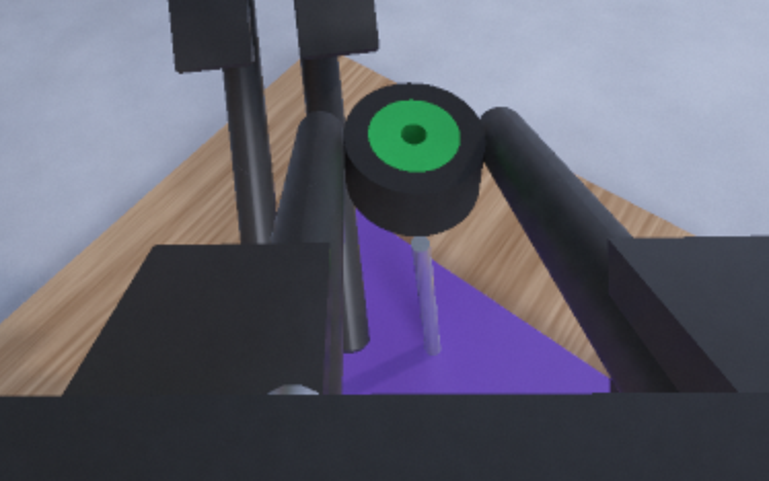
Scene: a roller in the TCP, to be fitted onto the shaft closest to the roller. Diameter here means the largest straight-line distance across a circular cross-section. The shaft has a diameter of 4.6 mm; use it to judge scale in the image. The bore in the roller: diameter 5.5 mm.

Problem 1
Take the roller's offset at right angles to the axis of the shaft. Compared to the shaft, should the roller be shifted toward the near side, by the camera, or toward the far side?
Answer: Toward the far side, 1.6 mm.
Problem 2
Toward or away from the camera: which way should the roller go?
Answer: Away from the camera
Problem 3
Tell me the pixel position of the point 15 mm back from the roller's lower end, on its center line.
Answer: [413, 134]
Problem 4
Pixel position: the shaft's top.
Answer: [420, 243]
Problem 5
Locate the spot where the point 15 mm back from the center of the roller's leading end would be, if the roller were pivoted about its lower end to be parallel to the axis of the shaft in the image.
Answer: [406, 135]
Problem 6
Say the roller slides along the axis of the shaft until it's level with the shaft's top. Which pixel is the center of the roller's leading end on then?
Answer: [420, 249]
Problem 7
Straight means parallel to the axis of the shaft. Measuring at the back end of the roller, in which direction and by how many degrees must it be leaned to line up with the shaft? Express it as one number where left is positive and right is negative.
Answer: +6°
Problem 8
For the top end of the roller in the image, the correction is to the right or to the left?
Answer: left
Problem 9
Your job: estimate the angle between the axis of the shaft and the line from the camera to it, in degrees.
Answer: 32°
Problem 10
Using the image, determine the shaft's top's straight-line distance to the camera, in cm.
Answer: 19.1 cm
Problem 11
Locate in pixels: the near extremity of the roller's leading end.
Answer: [418, 238]
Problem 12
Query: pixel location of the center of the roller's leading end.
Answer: [411, 179]
